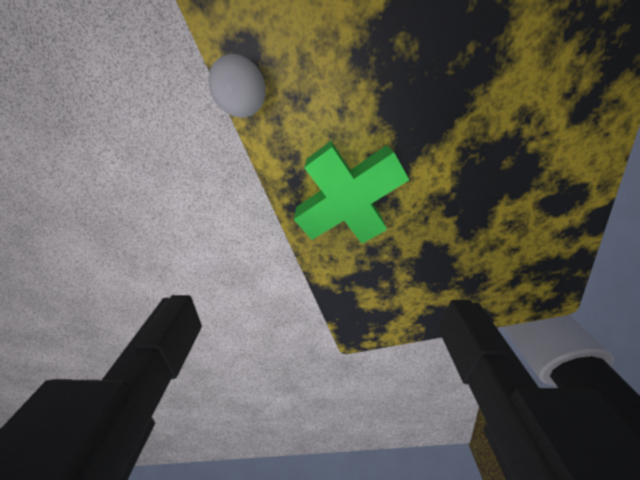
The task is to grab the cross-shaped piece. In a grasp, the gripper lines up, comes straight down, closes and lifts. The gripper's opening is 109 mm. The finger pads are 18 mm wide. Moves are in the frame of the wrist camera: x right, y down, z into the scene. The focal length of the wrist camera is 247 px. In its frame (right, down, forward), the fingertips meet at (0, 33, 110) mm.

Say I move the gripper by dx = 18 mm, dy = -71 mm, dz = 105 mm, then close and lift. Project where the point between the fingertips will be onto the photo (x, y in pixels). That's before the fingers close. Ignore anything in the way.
(340, 196)

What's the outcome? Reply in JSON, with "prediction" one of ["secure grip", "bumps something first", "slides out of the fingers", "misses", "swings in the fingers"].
{"prediction": "secure grip"}
